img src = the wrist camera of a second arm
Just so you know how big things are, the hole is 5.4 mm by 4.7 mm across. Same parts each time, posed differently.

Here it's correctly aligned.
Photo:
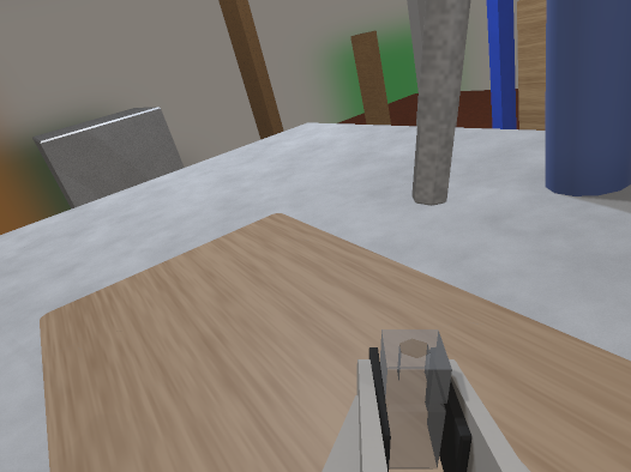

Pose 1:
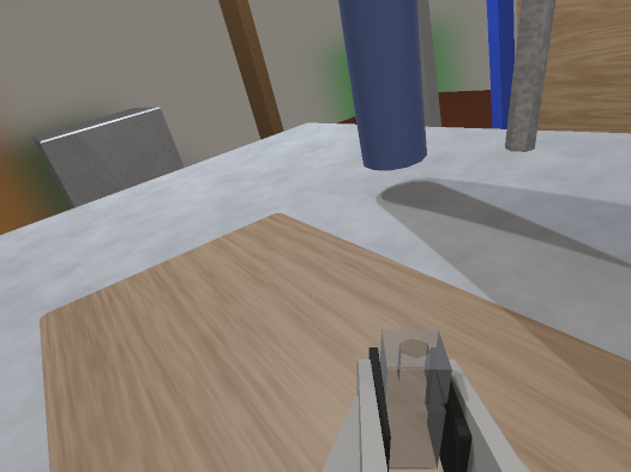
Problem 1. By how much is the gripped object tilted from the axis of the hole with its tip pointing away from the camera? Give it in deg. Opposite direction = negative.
-1
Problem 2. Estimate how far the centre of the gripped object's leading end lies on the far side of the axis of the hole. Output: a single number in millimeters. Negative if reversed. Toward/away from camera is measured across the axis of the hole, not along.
+26.5
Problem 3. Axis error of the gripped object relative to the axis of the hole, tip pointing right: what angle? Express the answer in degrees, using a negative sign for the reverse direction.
+3

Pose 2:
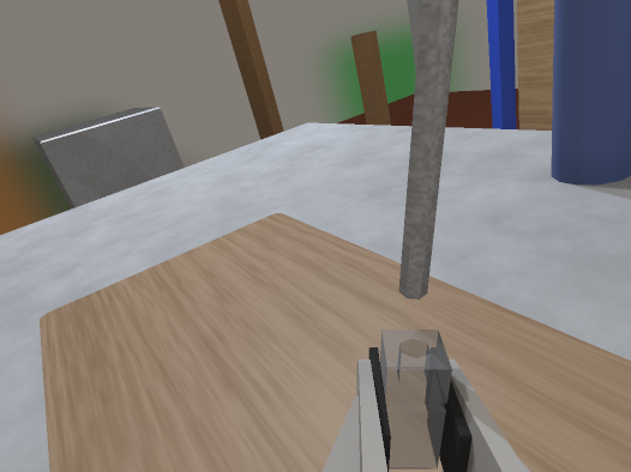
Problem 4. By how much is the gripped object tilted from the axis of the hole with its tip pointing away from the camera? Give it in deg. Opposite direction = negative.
-4
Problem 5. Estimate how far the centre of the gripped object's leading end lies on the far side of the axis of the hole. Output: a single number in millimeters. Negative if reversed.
+9.2
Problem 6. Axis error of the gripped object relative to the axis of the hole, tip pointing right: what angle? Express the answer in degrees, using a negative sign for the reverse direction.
0
